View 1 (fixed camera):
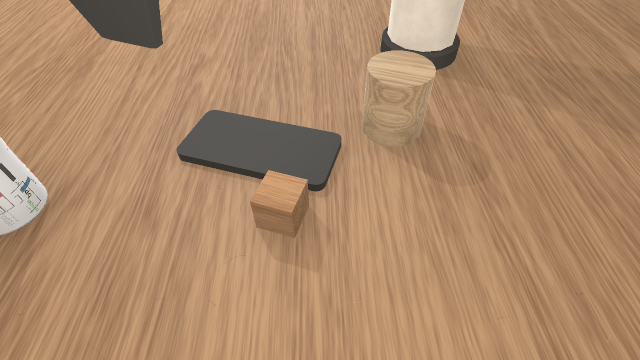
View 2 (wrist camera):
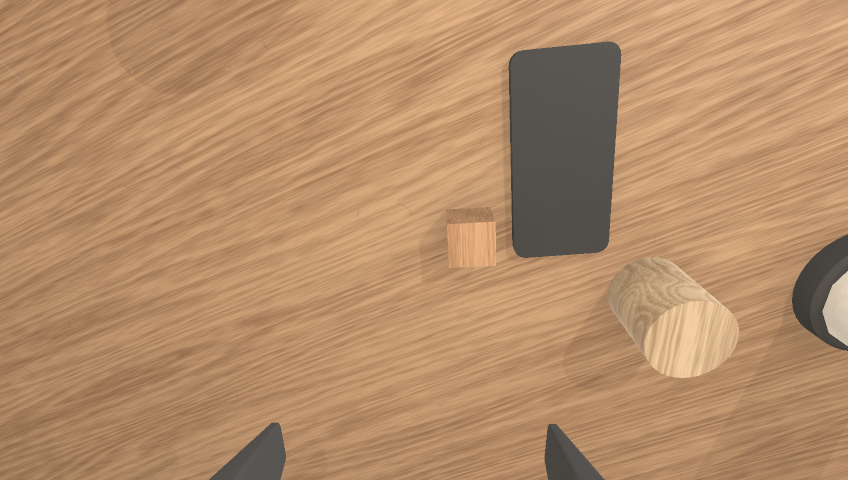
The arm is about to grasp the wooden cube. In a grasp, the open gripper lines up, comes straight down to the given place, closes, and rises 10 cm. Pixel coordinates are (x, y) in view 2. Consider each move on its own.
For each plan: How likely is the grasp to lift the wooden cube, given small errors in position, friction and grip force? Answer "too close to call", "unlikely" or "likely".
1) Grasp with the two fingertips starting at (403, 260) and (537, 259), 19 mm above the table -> likely
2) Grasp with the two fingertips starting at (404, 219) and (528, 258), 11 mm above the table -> likely
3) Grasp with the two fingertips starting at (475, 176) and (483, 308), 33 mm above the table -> unlikely
